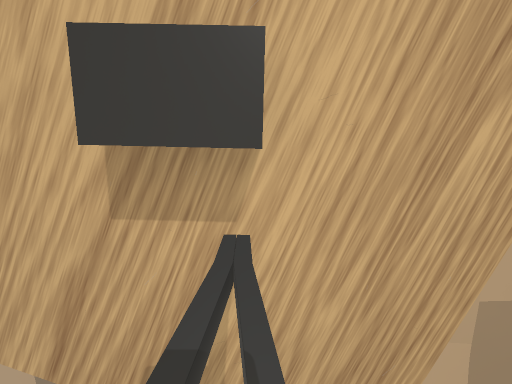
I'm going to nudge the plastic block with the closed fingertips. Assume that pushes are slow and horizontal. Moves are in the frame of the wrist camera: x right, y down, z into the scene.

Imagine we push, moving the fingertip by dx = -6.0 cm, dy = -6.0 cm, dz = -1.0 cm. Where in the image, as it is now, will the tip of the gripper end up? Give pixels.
(112, 128)

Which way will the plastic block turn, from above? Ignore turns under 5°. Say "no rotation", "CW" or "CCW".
CW

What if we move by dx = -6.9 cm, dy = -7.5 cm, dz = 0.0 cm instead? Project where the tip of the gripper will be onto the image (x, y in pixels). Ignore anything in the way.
(107, 104)

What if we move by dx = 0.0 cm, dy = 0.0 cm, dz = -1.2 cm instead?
(235, 250)

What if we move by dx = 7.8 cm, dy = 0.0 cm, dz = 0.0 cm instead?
(383, 245)

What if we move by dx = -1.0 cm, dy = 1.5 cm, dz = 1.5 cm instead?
(222, 265)

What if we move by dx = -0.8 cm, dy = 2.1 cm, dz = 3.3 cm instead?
(227, 267)
